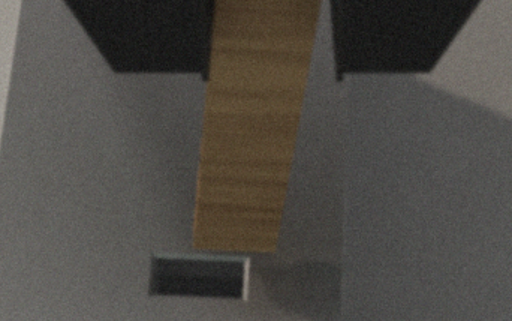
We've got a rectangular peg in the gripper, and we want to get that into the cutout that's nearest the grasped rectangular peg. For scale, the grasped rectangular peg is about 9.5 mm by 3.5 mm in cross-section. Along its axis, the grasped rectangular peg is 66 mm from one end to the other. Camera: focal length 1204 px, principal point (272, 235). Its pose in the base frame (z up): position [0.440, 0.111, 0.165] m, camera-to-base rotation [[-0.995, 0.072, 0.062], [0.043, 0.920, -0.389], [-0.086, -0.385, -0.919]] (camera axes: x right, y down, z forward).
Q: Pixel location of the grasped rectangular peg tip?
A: (234, 240)
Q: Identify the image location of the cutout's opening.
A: (198, 276)
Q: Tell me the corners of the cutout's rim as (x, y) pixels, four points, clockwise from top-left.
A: (155, 256), (245, 260), (242, 297), (152, 293)
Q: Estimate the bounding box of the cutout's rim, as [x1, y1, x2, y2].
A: [152, 256, 245, 297]
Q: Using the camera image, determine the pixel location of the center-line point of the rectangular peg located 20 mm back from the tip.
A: (249, 127)
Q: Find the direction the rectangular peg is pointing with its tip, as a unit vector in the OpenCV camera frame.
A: [-0.10, 0.58, 0.80]
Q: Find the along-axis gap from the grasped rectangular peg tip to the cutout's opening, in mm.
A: 3
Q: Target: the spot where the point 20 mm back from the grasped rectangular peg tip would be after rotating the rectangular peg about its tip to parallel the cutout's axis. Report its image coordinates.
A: (228, 165)
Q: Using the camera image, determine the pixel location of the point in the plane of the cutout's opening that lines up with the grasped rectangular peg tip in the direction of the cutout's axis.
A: (234, 249)
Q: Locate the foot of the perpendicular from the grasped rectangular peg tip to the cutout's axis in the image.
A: (197, 268)
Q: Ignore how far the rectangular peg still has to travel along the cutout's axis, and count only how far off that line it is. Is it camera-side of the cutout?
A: No.
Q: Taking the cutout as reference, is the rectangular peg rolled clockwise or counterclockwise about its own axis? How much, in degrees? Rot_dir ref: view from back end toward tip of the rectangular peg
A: 3 degrees counterclockwise
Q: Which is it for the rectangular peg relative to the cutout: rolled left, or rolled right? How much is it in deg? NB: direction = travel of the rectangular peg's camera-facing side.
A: 3 degrees right
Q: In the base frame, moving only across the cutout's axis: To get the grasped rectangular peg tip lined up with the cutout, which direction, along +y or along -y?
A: +y
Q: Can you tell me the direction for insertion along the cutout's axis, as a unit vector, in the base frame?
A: [0.09, -0.01, -1.00]
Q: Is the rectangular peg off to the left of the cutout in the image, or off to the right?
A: It's off to the right.
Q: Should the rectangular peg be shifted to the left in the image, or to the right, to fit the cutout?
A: It should be shifted to the left.
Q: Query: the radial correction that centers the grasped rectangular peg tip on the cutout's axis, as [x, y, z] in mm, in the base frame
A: [4.3, 3.3, 0.3]
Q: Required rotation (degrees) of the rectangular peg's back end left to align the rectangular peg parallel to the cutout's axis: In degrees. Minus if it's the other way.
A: 8
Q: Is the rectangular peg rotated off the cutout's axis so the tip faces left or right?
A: Left
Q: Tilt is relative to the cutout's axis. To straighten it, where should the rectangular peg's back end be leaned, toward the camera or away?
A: It should be leaned toward the camera.
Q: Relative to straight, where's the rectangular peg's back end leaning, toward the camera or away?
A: It's leaning away from the camera.
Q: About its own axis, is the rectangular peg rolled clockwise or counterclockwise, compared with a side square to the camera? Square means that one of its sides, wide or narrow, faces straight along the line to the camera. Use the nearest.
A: Counterclockwise
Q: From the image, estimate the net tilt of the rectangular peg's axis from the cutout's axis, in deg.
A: 15
